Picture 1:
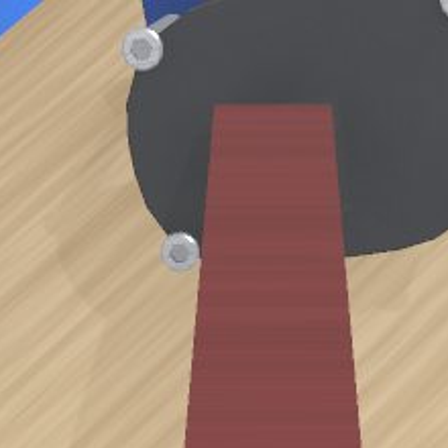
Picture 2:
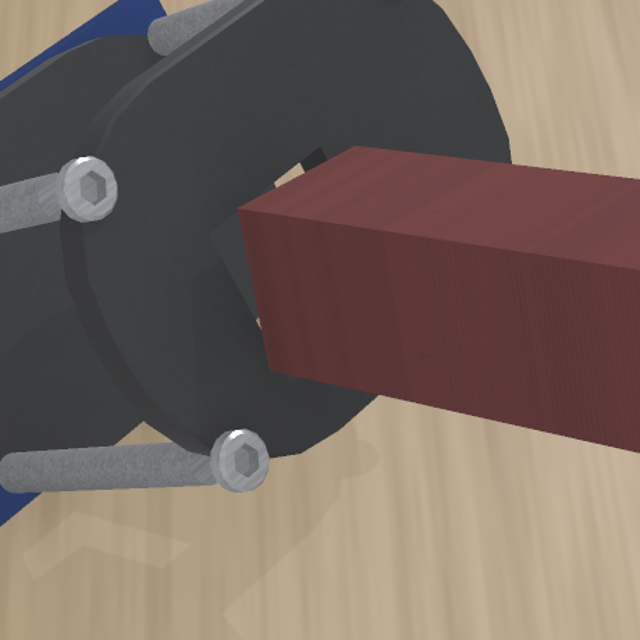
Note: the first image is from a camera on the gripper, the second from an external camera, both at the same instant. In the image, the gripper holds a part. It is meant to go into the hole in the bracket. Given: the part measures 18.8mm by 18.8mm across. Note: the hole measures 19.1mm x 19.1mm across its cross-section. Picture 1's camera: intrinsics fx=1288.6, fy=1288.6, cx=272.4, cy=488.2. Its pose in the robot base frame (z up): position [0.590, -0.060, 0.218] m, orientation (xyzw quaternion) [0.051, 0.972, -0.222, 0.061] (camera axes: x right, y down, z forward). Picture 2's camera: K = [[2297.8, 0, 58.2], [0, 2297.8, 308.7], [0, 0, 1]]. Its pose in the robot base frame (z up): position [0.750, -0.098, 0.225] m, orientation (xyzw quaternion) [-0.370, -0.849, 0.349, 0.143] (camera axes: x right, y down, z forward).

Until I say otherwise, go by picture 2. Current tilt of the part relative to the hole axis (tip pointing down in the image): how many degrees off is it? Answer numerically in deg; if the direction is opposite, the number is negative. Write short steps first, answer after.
Tip at (312, 257)
30 mm back along its center line: (535, 294)
If it were straight, that would be at (508, 224)
The difference has a component of 74.6 px down in the image
At about 10.22 px/mm, that's 74.6 / 10.22 = 7.3 mm
Its tail end leans asin(7.3 / 30) = 14° that way, so its tip points up in the image
Answer: -14

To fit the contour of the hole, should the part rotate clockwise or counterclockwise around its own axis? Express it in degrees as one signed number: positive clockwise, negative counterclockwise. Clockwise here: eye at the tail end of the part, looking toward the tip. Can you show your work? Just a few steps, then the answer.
Across its tip, its midline runs from (297, 176) to (327, 335)
Matched to the hole, that would run from (288, 182) to (336, 329)
So it's rolled about 9° clockwise
Answer: -9

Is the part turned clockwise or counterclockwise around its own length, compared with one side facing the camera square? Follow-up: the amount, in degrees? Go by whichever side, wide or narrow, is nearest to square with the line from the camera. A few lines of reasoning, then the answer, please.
Across its tip, its midline runs from (297, 176) to (327, 335)
Square to the camera, that would run from (327, 171) to (298, 342)
So it's rolled about 29° counterclockwise
Answer: Counterclockwise, 29 deg

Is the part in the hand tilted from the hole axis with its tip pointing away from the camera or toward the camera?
Toward

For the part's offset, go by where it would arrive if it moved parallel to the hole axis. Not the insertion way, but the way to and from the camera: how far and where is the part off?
2.7 mm too close to the camera

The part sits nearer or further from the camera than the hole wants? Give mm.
Nearer, 2.7 mm.

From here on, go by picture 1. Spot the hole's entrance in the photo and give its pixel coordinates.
(288, 162)

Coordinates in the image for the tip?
(272, 159)

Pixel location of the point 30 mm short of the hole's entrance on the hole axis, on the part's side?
(283, 197)

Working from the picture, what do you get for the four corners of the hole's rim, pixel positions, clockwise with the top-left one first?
(223, 112), (337, 95), (352, 209), (242, 226)

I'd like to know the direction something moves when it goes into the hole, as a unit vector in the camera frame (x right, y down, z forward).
[0.04, -0.40, 0.91]

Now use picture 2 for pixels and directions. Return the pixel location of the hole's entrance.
(305, 263)

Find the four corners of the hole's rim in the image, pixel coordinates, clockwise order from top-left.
(208, 233), (320, 146), (397, 291), (290, 382)

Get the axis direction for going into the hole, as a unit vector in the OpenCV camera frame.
[-0.54, 0.09, 0.84]

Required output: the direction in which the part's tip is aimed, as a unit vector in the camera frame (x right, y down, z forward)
[-0.65, -0.14, 0.75]

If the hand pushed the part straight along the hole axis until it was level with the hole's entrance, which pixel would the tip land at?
(285, 261)

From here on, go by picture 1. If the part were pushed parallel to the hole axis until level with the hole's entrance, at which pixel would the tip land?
(273, 154)

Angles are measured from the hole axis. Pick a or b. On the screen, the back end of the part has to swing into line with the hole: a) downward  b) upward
b

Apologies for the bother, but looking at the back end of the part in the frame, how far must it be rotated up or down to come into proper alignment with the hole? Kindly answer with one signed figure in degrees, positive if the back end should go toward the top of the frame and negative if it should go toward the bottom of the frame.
+15°
